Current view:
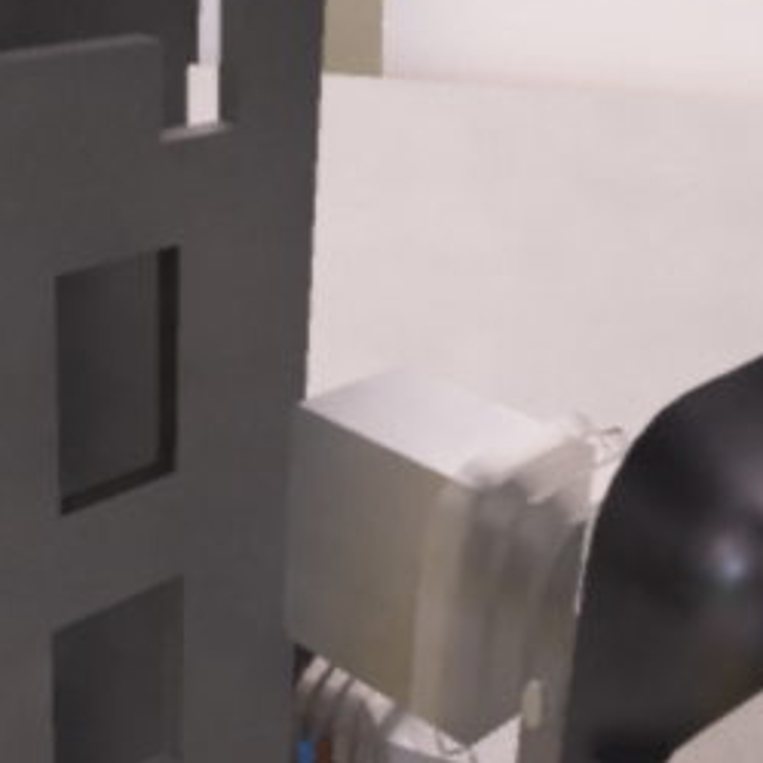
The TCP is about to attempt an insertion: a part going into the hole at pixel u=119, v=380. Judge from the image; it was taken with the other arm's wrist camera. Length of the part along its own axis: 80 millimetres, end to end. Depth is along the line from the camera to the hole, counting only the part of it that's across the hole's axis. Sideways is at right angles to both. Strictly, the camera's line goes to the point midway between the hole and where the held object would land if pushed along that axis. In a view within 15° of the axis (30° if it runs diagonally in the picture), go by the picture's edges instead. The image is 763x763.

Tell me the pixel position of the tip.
(338, 495)
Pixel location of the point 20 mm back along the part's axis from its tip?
(485, 572)
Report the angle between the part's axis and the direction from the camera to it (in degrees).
53°
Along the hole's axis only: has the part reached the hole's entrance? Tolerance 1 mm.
no
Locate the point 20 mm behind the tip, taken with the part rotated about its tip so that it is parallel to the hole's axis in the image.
(485, 573)
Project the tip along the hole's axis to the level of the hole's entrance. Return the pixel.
(204, 425)
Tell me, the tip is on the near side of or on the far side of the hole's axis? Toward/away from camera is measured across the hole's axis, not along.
far side
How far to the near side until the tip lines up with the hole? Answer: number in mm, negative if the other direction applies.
14.9
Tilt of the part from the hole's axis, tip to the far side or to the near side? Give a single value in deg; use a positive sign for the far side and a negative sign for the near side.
0
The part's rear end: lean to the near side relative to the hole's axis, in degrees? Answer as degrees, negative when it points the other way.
0
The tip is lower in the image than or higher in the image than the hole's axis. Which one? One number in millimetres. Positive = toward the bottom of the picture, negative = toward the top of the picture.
0.0
